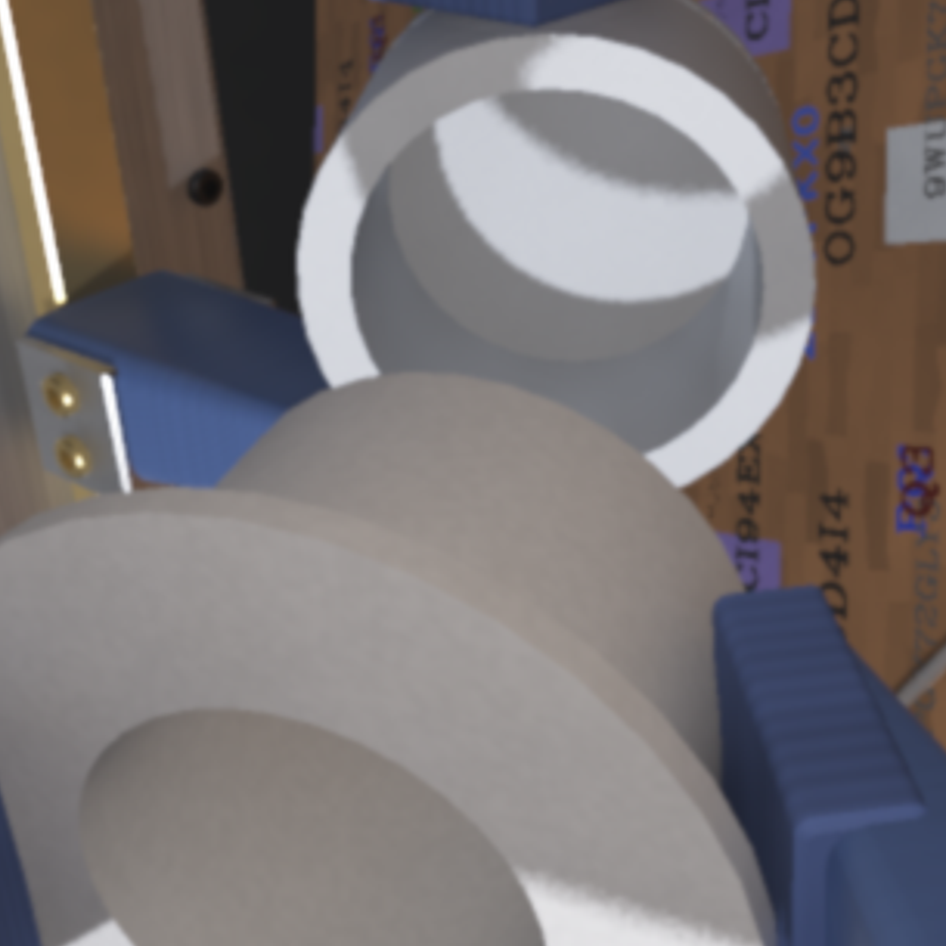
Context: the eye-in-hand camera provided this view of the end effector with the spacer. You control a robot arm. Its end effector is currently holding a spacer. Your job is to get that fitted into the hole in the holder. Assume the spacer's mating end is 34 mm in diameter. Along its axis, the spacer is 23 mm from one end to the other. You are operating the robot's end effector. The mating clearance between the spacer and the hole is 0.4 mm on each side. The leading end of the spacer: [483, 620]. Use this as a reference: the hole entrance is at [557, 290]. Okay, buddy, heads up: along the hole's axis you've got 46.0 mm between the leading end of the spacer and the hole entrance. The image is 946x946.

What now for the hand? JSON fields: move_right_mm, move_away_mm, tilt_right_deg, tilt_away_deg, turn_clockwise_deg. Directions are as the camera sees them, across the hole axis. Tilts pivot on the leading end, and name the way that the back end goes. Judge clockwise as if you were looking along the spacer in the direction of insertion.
{"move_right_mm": 1.8, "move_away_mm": -2.3, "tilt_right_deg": 16, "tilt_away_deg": -7, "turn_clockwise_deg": 0}
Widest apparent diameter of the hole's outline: 414 px
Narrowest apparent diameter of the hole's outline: 379 px
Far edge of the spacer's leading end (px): [464, 816]
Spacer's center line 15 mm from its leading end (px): [377, 794]
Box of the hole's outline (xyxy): [350, 90, 762, 470]
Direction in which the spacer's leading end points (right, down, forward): [0.28, -0.50, 0.82]
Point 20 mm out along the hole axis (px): [543, 397]
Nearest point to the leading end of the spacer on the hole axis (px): [517, 593]
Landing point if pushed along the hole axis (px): [532, 312]
